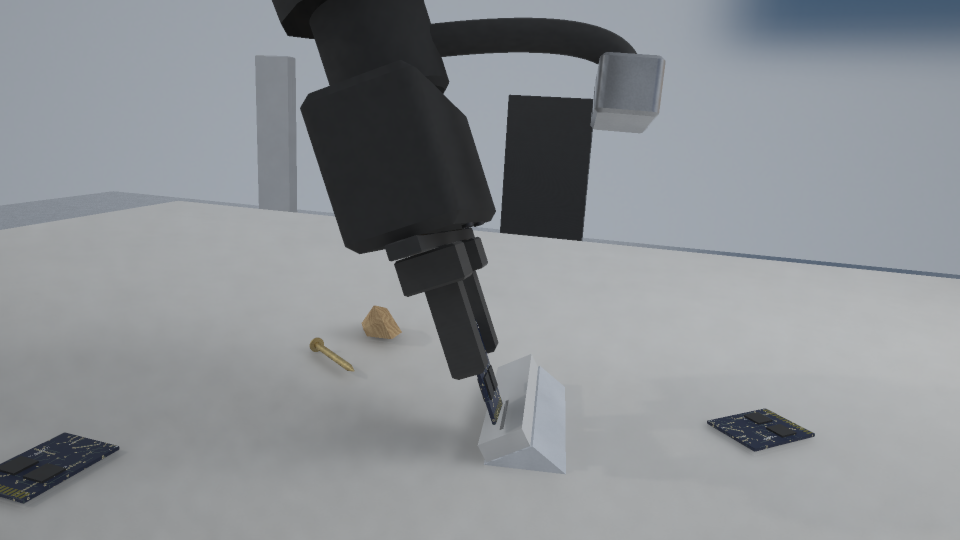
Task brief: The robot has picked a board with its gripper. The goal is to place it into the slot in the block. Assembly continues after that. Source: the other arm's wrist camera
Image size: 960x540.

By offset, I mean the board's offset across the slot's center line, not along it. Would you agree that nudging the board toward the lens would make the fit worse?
Yes

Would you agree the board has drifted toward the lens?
Yes

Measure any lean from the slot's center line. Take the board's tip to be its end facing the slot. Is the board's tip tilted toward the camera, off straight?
Yes.

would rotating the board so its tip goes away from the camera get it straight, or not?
yes

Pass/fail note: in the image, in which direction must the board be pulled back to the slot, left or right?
Right

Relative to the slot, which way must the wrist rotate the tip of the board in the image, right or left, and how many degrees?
Right, 9 degrees

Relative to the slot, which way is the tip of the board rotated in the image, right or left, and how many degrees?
Left, 9 degrees

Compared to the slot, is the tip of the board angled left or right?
Left.
